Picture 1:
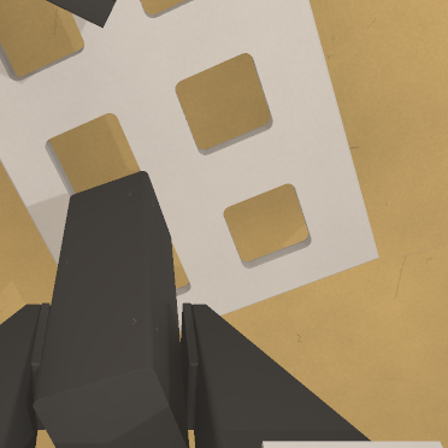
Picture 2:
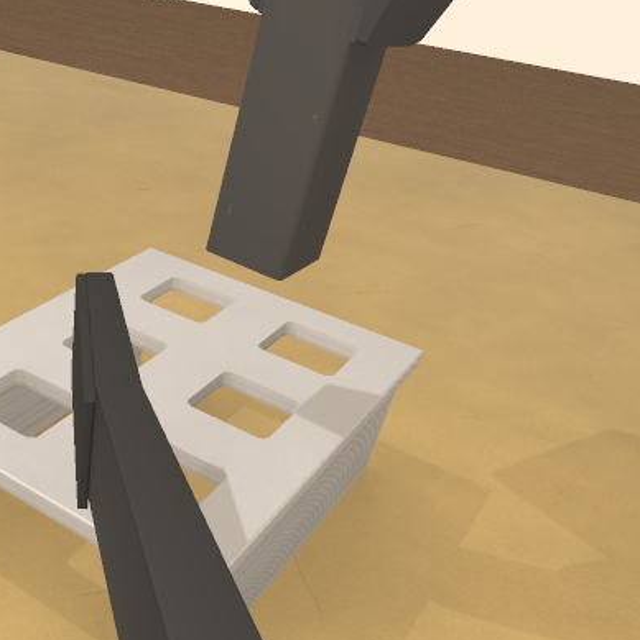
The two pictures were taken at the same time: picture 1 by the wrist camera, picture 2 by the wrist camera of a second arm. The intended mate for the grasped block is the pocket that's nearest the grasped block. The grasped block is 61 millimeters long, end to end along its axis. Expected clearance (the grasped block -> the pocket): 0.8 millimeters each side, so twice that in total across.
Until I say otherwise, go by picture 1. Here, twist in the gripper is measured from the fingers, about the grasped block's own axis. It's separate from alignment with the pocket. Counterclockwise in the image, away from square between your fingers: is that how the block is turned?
Yes
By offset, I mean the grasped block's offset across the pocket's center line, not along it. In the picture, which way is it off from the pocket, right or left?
right
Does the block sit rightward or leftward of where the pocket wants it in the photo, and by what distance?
Rightward, 5.8 mm
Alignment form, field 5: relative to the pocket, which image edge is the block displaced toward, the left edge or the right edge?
Right edge
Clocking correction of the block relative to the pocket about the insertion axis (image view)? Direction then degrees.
CCW 3 deg
